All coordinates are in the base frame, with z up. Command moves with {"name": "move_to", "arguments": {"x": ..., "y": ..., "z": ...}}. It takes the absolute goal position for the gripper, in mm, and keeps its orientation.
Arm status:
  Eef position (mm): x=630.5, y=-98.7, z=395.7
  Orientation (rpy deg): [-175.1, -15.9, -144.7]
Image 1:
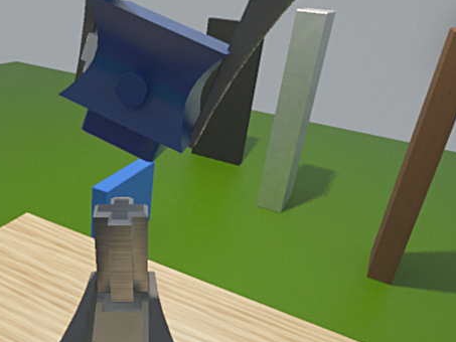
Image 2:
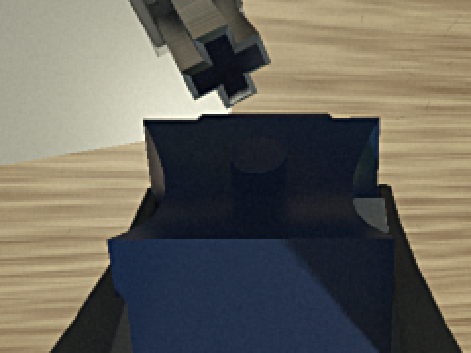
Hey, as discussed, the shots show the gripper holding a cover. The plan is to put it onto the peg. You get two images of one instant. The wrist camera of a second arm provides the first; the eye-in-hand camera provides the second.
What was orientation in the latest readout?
[-175.1, -15.9, -144.7]
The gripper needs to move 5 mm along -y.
{"name": "move_to", "arguments": {"x": 630.5, "y": -103.7, "z": 395.7}}
